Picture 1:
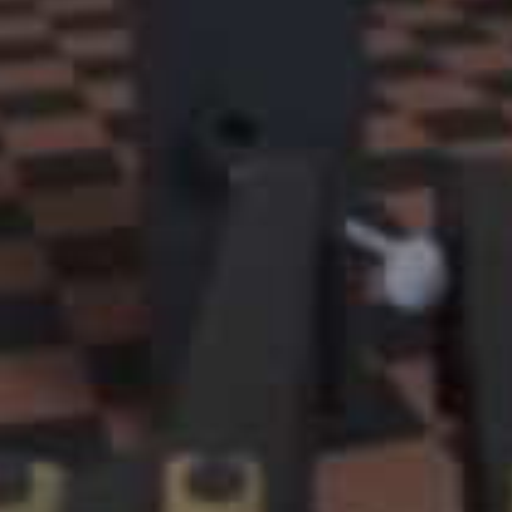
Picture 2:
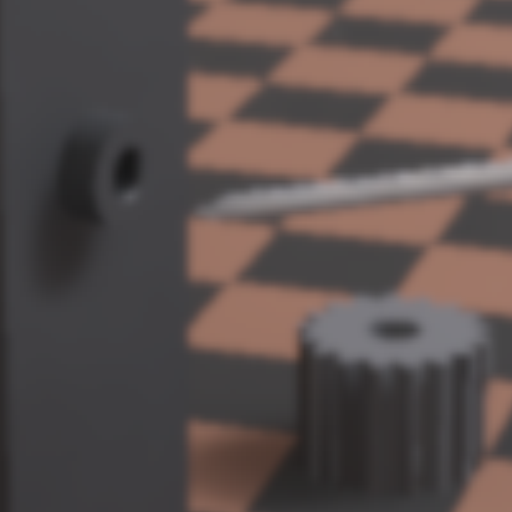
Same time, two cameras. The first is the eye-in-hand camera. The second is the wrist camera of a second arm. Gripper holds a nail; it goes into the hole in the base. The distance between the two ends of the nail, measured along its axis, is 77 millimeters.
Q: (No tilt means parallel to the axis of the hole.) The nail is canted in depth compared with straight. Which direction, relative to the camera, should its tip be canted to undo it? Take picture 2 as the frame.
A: Away from the camera
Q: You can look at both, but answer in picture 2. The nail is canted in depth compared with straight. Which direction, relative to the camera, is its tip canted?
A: Toward the camera
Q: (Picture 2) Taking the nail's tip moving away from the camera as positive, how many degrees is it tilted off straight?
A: -8°
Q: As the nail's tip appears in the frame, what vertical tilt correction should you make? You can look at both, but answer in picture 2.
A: Tip tilted up
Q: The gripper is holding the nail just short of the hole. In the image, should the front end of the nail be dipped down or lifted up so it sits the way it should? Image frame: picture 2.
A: up
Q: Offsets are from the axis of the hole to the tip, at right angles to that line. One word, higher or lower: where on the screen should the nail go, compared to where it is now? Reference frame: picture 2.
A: higher
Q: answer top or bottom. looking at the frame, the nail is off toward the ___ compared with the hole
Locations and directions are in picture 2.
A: bottom
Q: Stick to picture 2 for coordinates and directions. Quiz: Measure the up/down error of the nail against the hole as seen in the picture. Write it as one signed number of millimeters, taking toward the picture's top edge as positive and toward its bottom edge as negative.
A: -2.7 mm
